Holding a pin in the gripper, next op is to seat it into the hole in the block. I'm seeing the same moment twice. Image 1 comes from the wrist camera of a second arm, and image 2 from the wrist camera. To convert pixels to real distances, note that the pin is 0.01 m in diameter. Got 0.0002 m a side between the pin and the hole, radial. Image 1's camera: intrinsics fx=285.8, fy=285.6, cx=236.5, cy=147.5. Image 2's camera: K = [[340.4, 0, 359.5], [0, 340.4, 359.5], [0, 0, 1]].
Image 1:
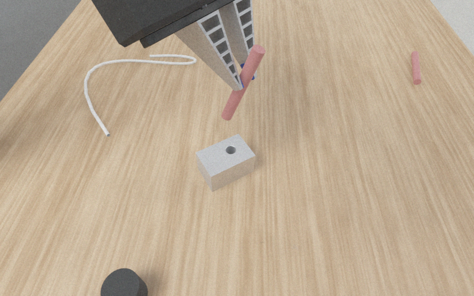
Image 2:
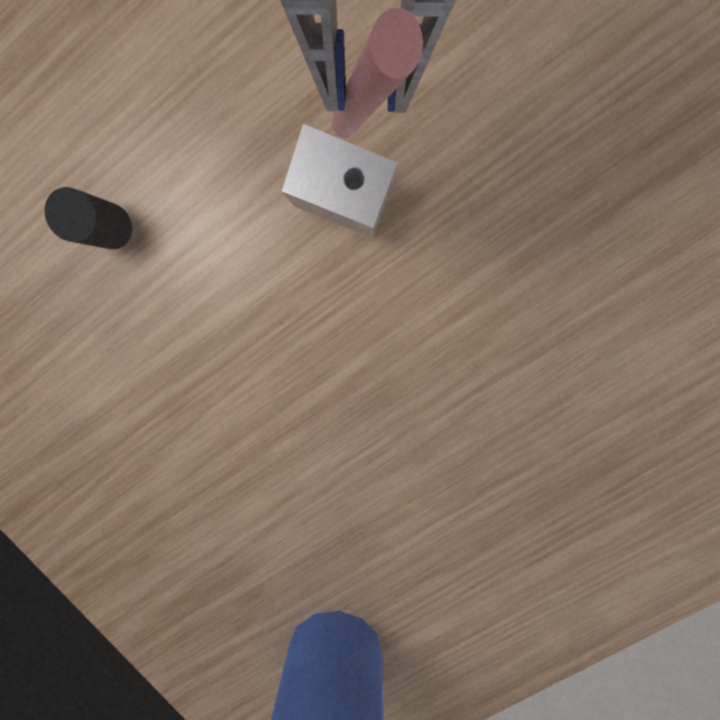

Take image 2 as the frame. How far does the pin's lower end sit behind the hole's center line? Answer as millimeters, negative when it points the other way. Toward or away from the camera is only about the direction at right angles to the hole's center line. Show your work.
Image 2: bottom at (344, 122), hole at (353, 178)
Image 1: bottom at (226, 116), hole at (230, 149)
Let g be the gap along the axis, d the offset away from image 2's camera, and s the offset to the right in image 2
s ≈ -0.8 mm
In image 2 it looks 19.0 mm out along the axis: 0.31 g + 0.95 d + 0.01 s = 19.0
In image 1 it looks 30.3 mm out along the axis: 0.61 g + 0.4 d + 0.69 s = 30.3
Solving: g = 47.7 mm, d = 4.5 mm
=> +4.5
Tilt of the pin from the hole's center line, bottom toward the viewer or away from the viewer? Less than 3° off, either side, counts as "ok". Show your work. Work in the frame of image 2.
Bottom at (344, 122)
50 mm back along its center line: (371, 82)
If it were straight, that would be at (329, 14)
The difference has a component of 67.1 px toward the viewer
At about 4.75 px/mm, that's 67.1 / 4.75 = 14.1 mm
Its top leans asin(14.1 / 50) = 16° that way, so its bottom points away from the viewer
=> Away
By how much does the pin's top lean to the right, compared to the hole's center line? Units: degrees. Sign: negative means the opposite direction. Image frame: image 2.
+9
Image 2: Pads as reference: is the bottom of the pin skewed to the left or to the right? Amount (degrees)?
12° left
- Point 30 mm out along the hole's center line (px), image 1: (231, 130)
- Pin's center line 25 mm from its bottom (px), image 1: (235, 97)
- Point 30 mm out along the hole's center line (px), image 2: (350, 154)
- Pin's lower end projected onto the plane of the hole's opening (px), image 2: (351, 169)
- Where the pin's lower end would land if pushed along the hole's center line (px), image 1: (226, 148)
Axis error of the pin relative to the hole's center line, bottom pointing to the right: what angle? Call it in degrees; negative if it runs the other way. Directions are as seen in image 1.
-19
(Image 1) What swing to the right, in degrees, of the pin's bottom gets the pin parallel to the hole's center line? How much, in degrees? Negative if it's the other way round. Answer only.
+19
